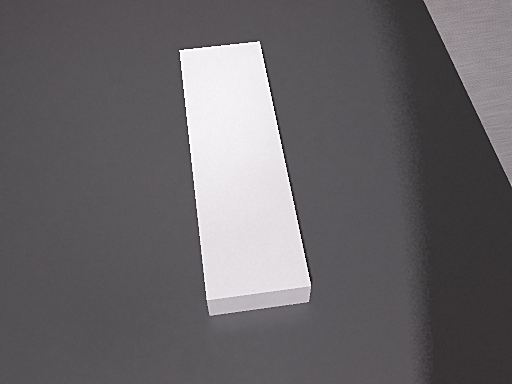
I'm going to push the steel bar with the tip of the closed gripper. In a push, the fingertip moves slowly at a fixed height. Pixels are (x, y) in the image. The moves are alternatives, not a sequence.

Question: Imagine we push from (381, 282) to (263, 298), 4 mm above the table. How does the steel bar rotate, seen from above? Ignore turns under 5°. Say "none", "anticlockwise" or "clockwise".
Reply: clockwise

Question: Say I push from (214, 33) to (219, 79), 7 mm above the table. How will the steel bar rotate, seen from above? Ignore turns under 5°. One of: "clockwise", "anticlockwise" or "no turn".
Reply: no turn

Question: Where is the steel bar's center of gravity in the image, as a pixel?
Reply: (237, 162)

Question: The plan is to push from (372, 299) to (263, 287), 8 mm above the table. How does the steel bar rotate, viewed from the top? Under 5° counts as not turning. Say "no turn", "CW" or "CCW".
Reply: CW

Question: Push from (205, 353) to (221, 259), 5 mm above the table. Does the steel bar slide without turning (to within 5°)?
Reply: Yes
